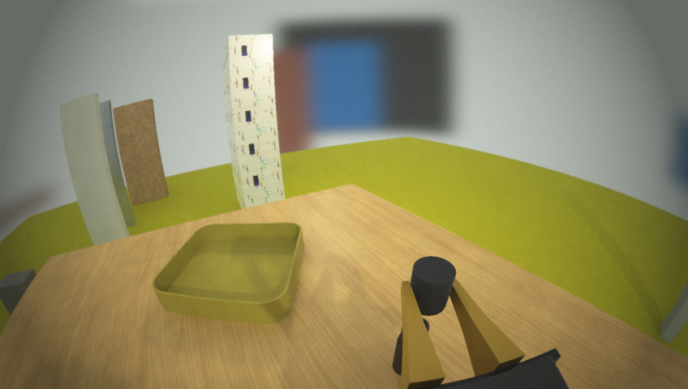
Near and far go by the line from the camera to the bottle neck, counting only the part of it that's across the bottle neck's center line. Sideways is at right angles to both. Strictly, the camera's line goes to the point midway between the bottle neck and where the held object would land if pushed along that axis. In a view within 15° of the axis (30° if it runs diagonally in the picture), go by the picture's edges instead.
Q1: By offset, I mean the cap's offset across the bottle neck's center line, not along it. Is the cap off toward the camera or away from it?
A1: away

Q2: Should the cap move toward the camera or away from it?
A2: toward

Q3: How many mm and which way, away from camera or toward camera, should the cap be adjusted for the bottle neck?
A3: 2.1 mm toward the camera.

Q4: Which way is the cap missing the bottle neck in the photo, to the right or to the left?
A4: It's missing it to the right.
